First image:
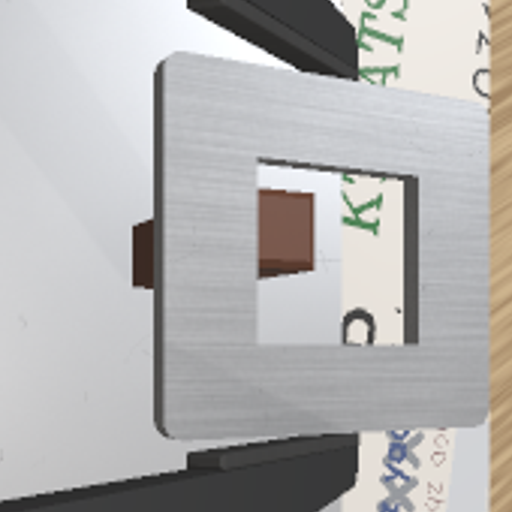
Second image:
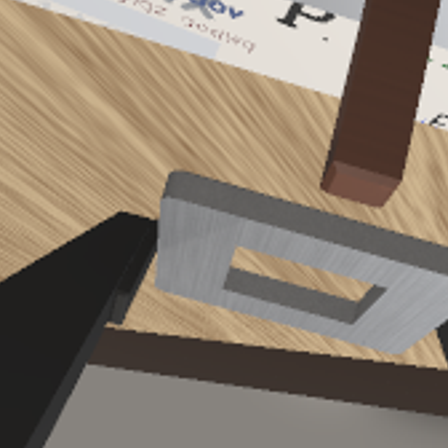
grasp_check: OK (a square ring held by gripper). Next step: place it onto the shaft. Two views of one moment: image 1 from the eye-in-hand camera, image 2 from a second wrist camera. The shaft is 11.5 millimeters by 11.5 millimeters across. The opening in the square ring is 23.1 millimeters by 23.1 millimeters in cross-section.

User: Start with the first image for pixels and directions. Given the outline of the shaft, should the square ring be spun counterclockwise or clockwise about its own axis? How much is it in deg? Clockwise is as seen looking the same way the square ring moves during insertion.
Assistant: 0°
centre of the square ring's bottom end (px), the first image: [328, 258]
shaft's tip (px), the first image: [281, 228]
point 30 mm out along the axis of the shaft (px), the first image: [381, 202]
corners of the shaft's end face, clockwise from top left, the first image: [251, 193], [310, 199], [310, 261], [251, 258]
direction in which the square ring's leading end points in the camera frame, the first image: [-0.58, 0.00, 0.82]
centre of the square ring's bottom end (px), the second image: [305, 263]
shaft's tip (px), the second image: [358, 190]
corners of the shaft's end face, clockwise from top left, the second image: [337, 172], [391, 188], [377, 208], [326, 193]
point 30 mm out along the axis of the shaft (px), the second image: [317, 366]
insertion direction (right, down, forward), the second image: [0.23, -0.93, 0.31]
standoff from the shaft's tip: 14.4 mm
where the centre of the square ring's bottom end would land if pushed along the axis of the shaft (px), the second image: [325, 182]
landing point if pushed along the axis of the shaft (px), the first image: [284, 266]
